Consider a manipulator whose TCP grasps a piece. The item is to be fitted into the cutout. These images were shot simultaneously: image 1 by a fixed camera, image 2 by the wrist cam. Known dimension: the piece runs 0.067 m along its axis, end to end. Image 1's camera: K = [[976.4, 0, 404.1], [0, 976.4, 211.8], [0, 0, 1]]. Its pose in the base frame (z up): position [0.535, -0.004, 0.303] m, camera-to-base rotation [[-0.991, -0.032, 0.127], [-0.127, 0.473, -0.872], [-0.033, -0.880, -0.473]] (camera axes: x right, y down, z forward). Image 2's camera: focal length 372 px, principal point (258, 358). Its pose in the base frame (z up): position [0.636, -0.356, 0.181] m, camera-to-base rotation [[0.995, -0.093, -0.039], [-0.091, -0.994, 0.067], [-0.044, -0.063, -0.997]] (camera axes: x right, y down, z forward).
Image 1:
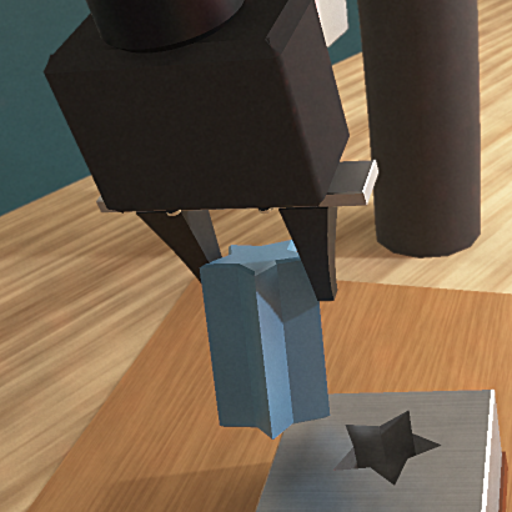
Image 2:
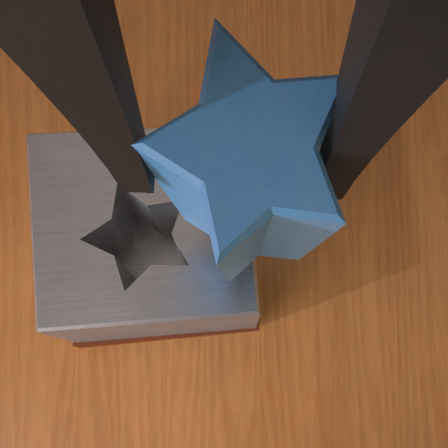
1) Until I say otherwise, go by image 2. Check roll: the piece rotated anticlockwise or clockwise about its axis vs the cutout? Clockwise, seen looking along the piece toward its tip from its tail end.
clockwise
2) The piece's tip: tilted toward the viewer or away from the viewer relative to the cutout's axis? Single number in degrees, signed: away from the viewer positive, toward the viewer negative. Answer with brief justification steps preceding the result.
If it were straight, the piece would be seen about 24° from end-on
It's seen about 11° from end-on
Its tail end leans 24 - 11 = 13° toward the viewer, so its tip points away from the viewer
Final answer: +13
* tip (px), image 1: (276, 415)
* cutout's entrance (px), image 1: (384, 446)
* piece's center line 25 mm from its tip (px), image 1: (269, 357)
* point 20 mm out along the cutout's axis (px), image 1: (377, 406)
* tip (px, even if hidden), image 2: (248, 221)
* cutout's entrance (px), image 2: (139, 235)
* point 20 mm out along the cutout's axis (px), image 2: (123, 211)
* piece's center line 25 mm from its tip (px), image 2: (249, 204)
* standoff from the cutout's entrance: 13.7 mm
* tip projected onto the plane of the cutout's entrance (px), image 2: (247, 236)
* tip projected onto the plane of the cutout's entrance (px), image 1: (282, 441)
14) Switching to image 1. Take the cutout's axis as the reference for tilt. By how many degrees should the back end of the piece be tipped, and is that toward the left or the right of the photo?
6°, toward the left.
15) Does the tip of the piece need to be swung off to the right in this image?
Yes.
